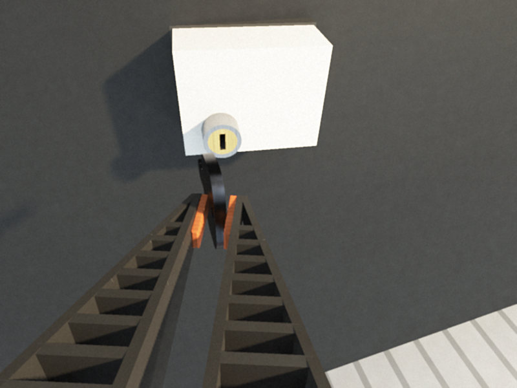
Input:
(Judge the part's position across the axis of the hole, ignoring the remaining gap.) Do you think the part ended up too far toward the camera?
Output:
Yes
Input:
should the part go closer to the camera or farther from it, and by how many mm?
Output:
farther from the camera, 14.0 mm
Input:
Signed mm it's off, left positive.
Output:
10.9 mm
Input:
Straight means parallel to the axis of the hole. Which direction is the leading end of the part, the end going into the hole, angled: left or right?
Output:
left
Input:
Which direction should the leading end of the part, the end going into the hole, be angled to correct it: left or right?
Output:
right
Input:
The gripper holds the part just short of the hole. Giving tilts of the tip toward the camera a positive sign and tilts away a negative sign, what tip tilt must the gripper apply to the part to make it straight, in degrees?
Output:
+15°
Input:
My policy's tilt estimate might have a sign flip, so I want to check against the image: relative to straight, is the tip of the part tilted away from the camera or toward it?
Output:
The tip is tilted away from the camera.
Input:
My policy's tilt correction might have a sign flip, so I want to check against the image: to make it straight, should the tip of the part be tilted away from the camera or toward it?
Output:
The tip should be tilted toward the camera.
